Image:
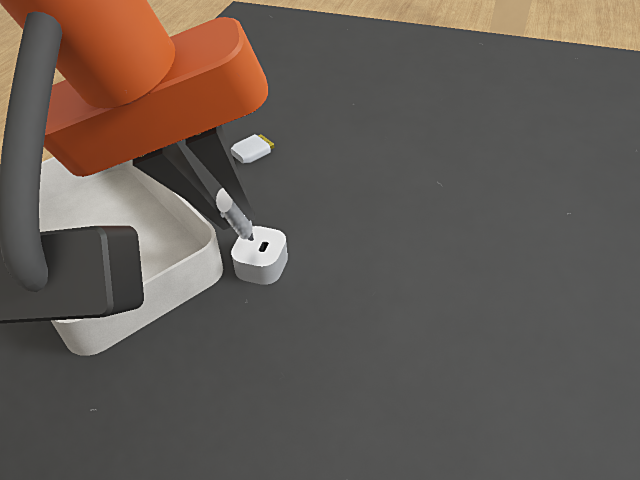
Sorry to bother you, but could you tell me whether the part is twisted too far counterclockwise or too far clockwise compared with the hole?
Counterclockwise
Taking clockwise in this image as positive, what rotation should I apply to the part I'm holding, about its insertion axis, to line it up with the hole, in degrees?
+27°
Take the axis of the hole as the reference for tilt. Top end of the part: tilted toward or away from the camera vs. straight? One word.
toward
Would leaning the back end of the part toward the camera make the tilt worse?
Yes
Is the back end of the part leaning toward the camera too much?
Yes
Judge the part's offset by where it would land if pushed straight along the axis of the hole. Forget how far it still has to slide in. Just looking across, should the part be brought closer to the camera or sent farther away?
closer
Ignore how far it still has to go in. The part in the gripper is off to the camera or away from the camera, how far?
Away from the camera, 2.2 mm.
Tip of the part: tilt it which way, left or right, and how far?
17° to the left
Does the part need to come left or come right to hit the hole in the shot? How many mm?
Right, 7.3 mm
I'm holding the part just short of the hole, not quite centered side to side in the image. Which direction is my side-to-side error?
Leftward.
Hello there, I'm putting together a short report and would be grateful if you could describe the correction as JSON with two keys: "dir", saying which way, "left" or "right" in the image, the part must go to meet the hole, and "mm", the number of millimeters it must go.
{"dir": "right", "mm": 7.3}
